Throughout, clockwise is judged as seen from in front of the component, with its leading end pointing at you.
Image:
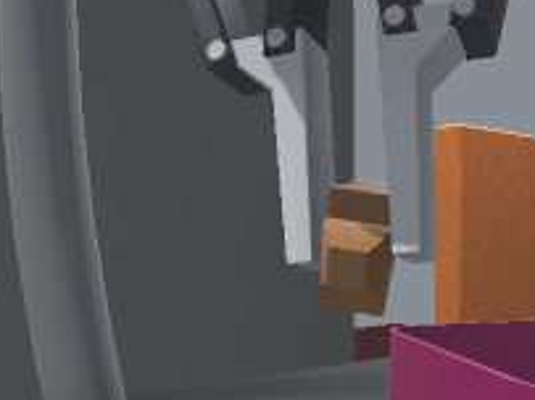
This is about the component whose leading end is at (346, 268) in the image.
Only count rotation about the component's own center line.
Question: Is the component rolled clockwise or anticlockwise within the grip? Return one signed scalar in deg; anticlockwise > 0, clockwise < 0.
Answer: -16

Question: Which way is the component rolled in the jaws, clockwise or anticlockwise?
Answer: clockwise
